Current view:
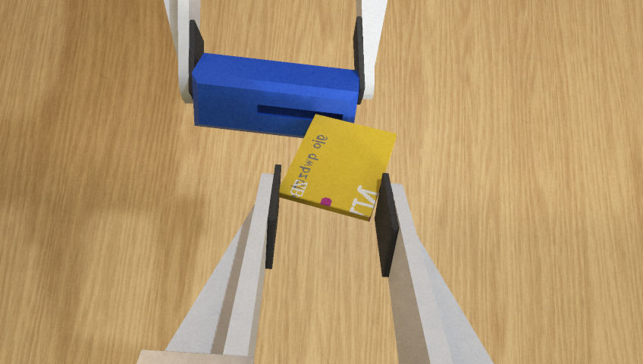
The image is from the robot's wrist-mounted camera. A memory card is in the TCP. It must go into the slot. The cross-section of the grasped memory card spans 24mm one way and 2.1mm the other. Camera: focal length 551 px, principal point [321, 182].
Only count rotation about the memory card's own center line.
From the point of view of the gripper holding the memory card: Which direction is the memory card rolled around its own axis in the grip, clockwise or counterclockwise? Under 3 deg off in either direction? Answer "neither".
neither
